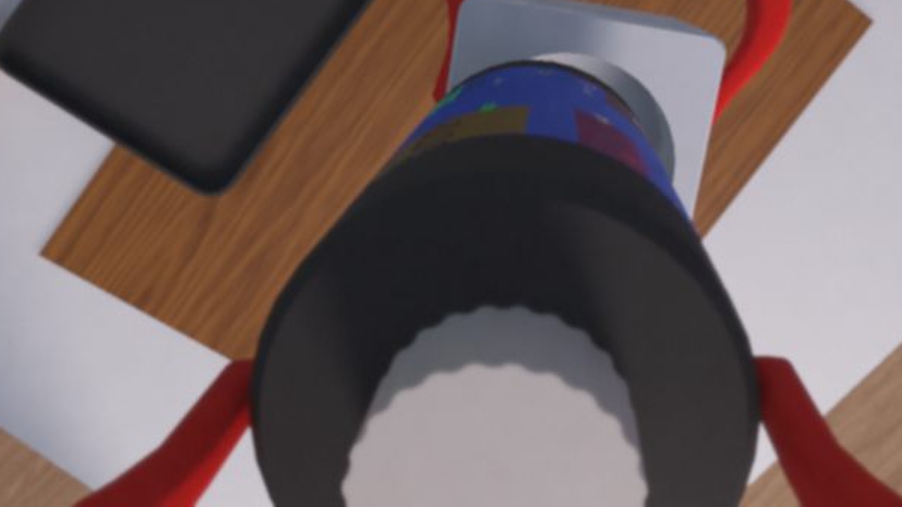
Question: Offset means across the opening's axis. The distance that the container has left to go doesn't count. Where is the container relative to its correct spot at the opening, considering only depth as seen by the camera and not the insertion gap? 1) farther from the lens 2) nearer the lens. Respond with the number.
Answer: 2
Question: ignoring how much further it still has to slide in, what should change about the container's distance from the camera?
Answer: make it farther
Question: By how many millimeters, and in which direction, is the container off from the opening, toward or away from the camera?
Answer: 1.2 mm toward the camera
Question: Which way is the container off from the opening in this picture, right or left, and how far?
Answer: Left, 8.1 mm
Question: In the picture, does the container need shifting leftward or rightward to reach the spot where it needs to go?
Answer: It needs shifting rightward.
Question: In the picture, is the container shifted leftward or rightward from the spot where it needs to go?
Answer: It's shifted leftward.
